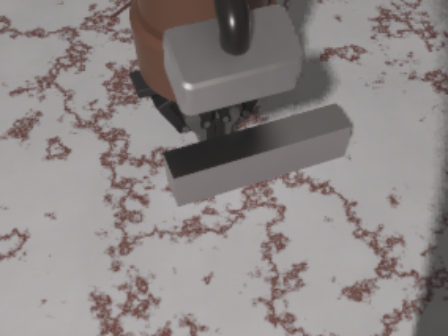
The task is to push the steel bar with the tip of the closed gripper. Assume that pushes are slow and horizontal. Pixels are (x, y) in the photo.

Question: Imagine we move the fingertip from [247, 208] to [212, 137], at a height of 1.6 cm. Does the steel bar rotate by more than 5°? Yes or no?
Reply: Yes
